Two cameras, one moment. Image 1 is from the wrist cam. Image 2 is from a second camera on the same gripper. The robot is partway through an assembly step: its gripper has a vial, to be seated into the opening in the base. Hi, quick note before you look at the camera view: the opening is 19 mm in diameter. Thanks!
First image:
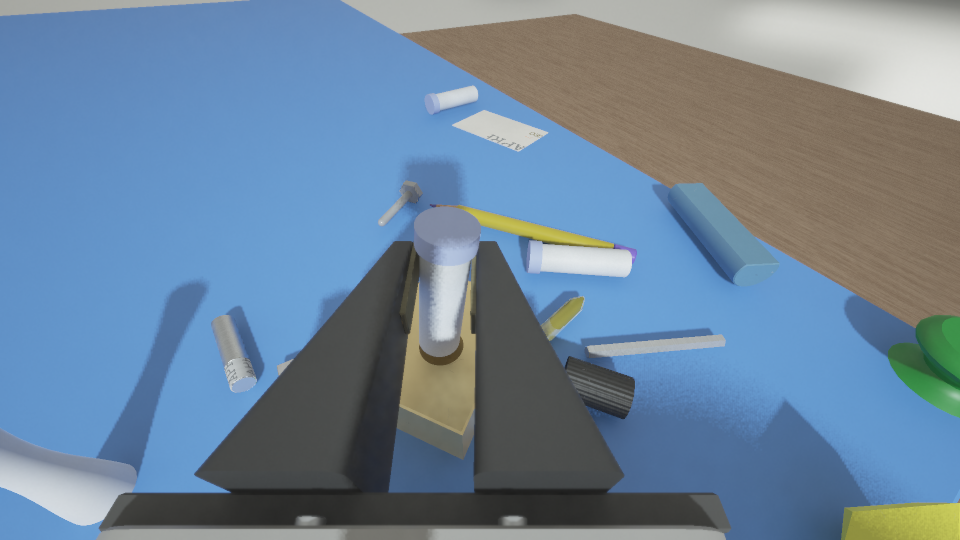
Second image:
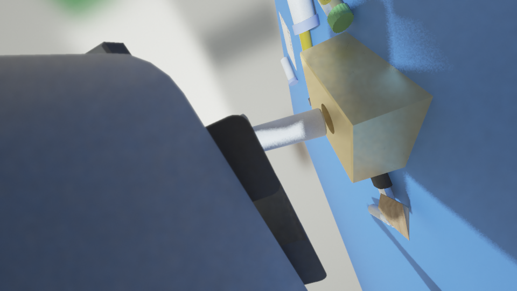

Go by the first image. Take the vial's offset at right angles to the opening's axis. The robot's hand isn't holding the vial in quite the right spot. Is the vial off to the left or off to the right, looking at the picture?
It's off to the left.

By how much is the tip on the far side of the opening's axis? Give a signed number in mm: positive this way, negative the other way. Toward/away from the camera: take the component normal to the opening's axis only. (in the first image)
1

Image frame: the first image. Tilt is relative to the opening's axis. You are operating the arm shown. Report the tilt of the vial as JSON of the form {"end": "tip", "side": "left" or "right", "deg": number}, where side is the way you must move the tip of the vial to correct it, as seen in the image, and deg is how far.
{"end": "tip", "side": "right", "deg": 5.9}

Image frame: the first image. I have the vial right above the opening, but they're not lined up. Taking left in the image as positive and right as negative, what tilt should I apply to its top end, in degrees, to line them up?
5.9°

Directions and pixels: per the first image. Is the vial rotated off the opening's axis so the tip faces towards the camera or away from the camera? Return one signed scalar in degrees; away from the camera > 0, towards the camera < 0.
-1.0

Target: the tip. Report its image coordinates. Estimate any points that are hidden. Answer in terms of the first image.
(439, 340)

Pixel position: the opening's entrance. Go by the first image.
(441, 345)

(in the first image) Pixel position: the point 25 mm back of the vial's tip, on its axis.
(442, 302)

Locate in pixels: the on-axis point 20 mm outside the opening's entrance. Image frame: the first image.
(438, 317)

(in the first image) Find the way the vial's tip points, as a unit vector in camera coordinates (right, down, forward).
[-0.12, 0.72, 0.69]

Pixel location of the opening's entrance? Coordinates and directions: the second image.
(327, 118)

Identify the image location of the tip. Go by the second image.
(322, 121)

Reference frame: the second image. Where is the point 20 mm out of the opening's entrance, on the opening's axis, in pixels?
(294, 131)

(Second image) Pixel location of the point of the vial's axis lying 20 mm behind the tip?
(289, 130)

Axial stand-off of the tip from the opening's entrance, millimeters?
3 mm

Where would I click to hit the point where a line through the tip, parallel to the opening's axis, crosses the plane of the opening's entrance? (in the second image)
(327, 119)

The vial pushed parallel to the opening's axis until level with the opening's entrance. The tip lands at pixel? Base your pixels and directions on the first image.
(439, 344)

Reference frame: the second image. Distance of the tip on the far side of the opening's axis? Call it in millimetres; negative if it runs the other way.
1

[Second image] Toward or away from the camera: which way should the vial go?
Toward the camera

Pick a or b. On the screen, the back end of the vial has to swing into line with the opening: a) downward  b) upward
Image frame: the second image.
a

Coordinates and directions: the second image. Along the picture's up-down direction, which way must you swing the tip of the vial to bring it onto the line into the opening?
Upward
